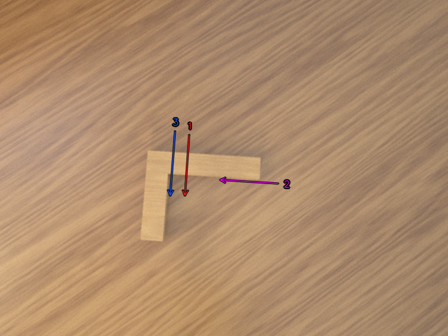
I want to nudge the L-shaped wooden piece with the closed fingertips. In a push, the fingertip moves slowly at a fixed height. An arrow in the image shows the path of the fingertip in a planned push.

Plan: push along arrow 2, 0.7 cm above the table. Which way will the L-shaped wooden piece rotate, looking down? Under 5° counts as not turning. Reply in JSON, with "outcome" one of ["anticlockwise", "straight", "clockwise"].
{"outcome": "straight"}
